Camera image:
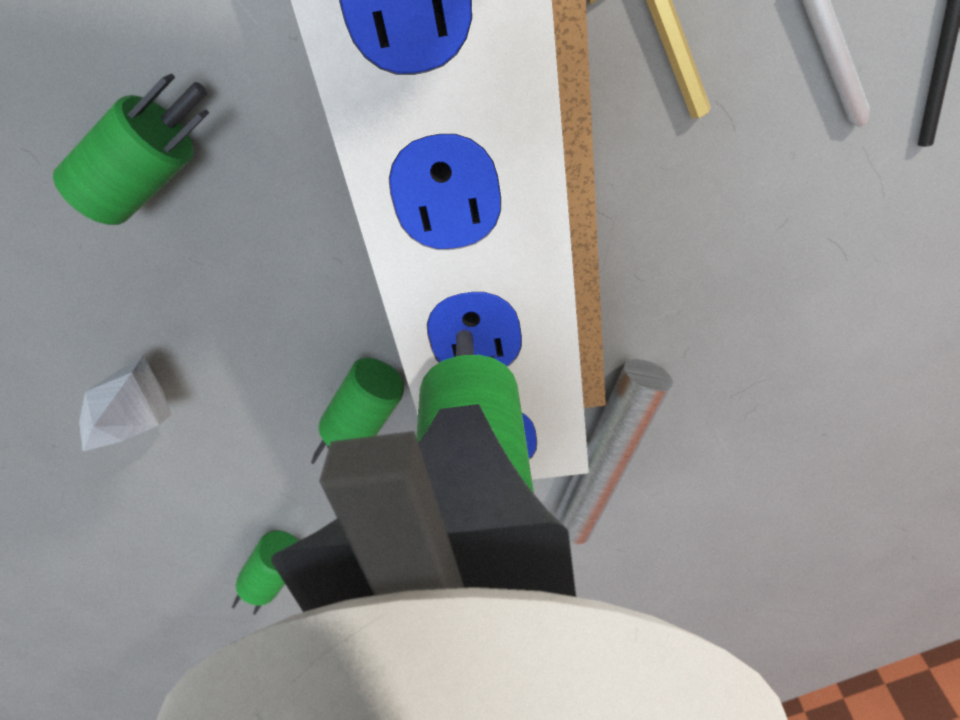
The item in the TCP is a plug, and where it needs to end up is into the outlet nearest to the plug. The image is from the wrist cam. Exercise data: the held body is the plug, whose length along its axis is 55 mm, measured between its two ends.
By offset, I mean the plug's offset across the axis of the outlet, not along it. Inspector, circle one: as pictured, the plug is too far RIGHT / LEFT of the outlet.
Left
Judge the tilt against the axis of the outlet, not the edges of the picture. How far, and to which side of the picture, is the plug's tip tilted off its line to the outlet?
2° to the left
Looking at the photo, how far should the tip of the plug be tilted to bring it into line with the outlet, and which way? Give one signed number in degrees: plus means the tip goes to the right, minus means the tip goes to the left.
2°
